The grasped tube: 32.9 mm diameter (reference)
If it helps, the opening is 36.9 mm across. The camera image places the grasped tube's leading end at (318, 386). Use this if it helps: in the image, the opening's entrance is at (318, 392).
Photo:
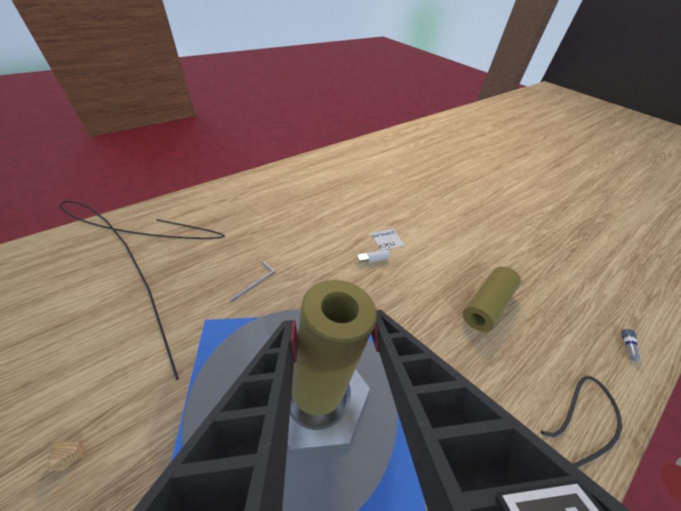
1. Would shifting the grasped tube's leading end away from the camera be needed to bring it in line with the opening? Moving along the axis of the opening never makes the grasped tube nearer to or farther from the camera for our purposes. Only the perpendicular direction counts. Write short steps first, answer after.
Bottom at (318, 386), opening at (318, 392)
Gap along the axis ≈ 3.5 mm
Pushed straight in, it lands at (317, 388)
Its miss has a component of 3.9 px away from the camera
Scale that way ≈ 1.69 px/mm
Offset = 3.9 / 1.69 = 2.3 mm
=> no
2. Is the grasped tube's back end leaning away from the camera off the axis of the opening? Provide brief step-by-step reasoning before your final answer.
If it were straight, the grasped tube would be seen about 18° from end-on
It's seen about 23° from end-on
Its back end leans 23 - 18 = 5° away from the camera, so its bottom points toward the camera
=> yes
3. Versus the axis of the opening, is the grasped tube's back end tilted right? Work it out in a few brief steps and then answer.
Bottom at (318, 386)
50 mm back along its center line: (329, 344)
If it were straight, that would be at (319, 351)
The difference has a component of 10.1 px right
At about 2.02 px/mm, that's 10.1 / 2.02 = 5.0 mm
Its back end leans asin(5.0 / 50) = 6° that way, so its bottom points left
=> yes
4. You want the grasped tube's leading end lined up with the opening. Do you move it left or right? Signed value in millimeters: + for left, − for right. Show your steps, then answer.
Bottom at (318, 386), opening at (318, 392)
Gap along the axis ≈ 3.5 mm
Pushed straight in, it lands at (317, 388)
Its miss has a component of 0.2 px left
Scale that way ≈ 1.61 px/mm
Offset = 0.2 / 1.61 = 0.1 mm
=> -0.1
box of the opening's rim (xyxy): [288, 363, 347, 426]
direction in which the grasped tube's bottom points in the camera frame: [-0.17, 0.72, 0.67]
